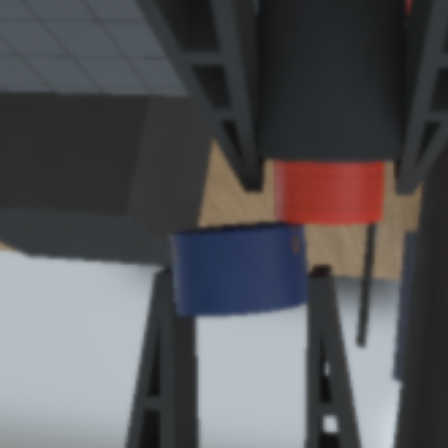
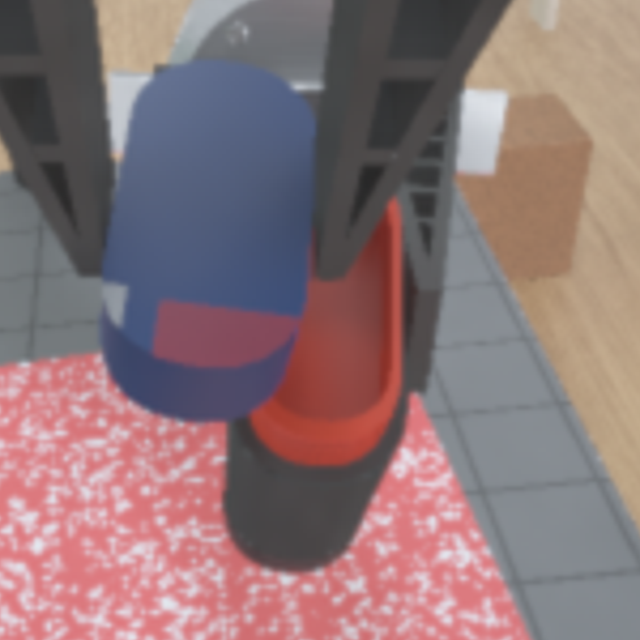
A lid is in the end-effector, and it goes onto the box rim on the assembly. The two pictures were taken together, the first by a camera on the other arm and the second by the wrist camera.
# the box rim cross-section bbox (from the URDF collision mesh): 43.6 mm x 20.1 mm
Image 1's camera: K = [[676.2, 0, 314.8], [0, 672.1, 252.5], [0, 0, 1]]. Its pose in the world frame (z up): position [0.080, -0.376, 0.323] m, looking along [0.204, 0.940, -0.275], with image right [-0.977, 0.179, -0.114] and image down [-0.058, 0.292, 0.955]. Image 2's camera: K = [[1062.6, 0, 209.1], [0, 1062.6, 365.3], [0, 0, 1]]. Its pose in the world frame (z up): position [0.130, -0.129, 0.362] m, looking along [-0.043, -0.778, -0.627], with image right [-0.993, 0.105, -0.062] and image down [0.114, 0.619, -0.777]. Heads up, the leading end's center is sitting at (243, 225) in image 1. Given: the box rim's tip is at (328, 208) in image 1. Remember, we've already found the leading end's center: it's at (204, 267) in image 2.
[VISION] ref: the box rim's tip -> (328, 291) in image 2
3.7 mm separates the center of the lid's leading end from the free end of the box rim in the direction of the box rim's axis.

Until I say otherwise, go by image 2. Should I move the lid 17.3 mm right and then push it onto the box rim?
Not yet. Swing the lid's rear end 5° left and 7° toward the camera, pivoting on its leading end. Then make that move, and slide it straight on.
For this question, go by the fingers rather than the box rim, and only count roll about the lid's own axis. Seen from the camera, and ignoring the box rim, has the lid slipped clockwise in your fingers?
Yes
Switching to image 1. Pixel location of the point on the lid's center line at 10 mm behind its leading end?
(247, 274)
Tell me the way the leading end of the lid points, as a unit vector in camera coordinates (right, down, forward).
[-0.07, -0.99, -0.08]
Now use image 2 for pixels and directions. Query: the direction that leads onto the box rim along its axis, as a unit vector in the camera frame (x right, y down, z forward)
[0.00, 0.40, 0.92]
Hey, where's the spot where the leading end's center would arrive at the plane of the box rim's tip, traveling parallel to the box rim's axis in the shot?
(204, 280)
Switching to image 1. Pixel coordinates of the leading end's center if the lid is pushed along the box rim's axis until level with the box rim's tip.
(243, 207)
